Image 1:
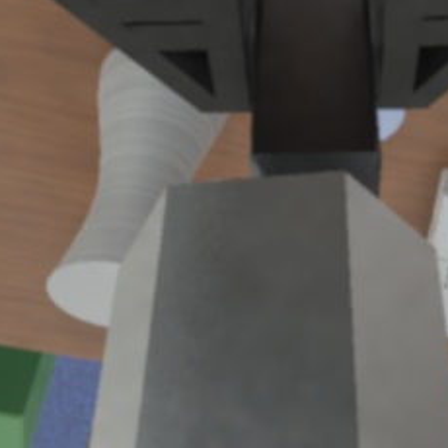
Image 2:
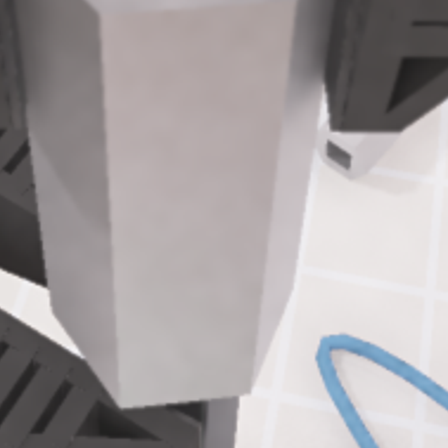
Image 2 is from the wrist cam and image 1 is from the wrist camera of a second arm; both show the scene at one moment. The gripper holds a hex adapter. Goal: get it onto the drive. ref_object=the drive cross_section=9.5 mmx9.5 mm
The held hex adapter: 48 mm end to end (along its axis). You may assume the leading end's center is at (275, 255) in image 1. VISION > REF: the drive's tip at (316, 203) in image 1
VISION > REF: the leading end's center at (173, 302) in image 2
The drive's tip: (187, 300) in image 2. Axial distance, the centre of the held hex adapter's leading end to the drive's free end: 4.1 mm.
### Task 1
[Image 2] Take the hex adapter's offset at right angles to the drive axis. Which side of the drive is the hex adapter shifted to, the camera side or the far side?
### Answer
The camera side, 3 mm.
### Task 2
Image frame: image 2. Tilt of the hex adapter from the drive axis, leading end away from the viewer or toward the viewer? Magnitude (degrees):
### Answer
0 degrees
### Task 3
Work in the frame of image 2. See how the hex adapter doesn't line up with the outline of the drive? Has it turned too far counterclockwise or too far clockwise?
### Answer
counterclockwise
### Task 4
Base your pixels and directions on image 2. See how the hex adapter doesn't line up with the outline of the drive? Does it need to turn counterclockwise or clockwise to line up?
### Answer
clockwise
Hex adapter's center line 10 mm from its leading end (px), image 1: (273, 400)
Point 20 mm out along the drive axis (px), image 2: (191, 174)
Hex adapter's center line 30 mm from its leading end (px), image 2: (176, 85)
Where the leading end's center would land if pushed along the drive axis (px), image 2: (173, 325)
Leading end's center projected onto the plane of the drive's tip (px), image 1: (276, 204)
